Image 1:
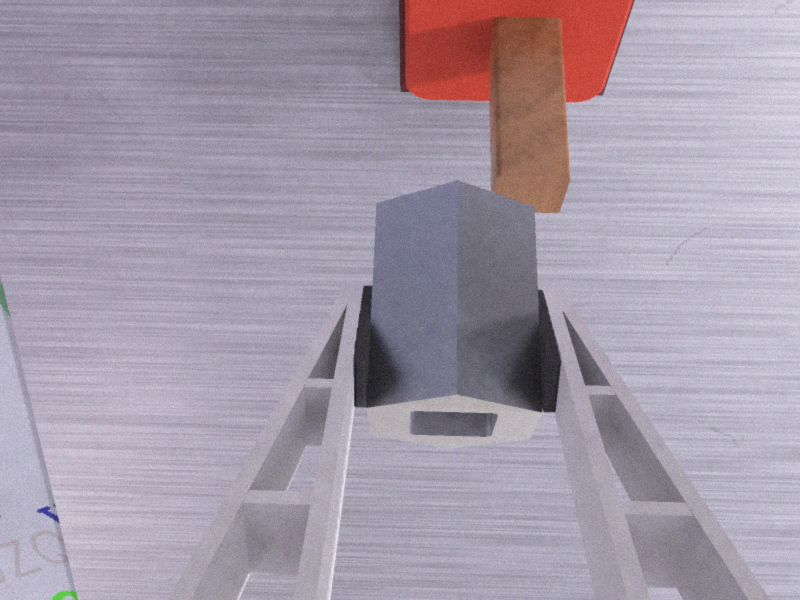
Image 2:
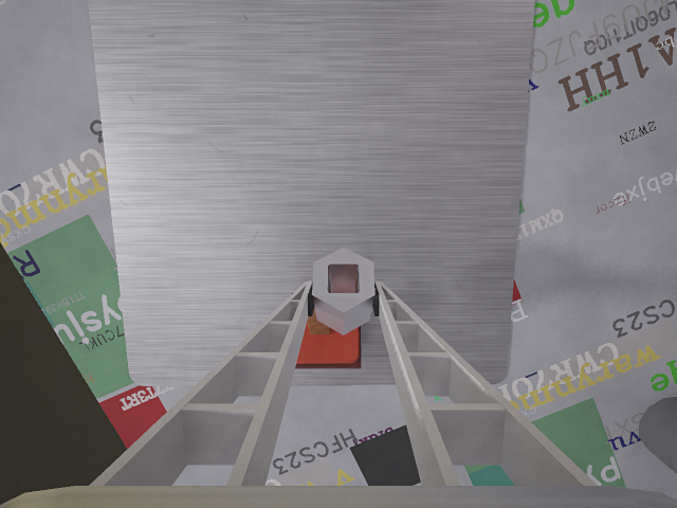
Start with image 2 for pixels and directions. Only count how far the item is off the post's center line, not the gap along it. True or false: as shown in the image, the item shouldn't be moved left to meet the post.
False
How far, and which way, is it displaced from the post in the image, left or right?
13.2 mm right
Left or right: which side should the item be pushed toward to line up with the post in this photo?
left
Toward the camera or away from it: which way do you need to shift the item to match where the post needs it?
Away
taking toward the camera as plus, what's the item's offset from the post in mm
+5.7 mm
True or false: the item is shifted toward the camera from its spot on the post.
True
